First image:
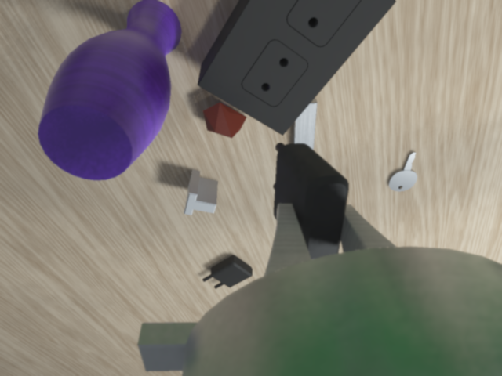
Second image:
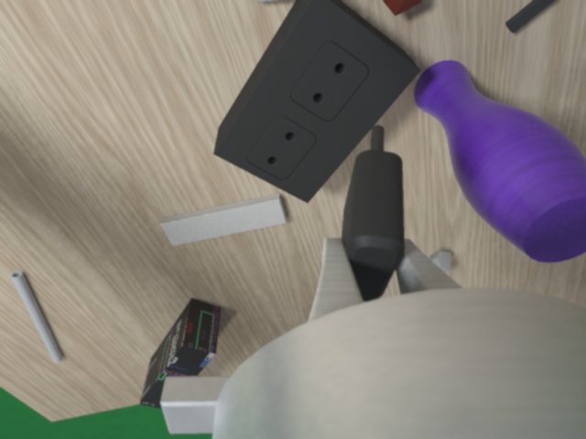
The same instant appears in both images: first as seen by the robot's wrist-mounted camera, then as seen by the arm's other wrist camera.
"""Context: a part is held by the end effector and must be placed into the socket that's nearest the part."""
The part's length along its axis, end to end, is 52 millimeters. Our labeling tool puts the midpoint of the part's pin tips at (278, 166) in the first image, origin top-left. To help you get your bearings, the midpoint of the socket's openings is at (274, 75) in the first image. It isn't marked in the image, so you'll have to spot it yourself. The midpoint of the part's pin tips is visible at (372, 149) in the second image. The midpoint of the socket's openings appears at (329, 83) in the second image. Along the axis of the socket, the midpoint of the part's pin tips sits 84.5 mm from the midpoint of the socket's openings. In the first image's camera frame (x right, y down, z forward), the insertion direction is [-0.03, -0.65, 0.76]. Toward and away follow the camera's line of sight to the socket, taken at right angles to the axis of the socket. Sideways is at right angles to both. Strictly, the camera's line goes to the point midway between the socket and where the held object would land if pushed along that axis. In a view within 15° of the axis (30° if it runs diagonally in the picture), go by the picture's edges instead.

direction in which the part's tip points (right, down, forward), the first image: [-0.22, -0.43, 0.88]

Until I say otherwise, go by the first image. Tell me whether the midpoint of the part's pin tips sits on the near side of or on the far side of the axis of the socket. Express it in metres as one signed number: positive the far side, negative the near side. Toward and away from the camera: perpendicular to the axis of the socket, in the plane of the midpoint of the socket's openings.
+0.006

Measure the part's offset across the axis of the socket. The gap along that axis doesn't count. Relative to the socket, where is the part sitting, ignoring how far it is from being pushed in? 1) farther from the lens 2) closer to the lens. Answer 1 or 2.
1
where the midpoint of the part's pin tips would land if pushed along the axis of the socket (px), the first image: (265, 86)

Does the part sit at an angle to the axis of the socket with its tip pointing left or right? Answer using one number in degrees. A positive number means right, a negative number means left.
-14

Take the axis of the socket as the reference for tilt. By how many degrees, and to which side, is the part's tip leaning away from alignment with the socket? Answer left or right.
14 degrees, left

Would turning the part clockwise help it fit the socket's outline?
Yes.

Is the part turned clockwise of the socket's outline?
No.
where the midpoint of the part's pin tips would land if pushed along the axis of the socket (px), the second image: (339, 69)
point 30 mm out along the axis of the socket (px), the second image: (336, 107)

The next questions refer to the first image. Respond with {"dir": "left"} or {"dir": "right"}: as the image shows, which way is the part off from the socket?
{"dir": "left"}

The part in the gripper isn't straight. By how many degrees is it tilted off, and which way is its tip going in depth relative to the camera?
12°, tip away from the camera
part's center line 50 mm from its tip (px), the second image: (367, 269)
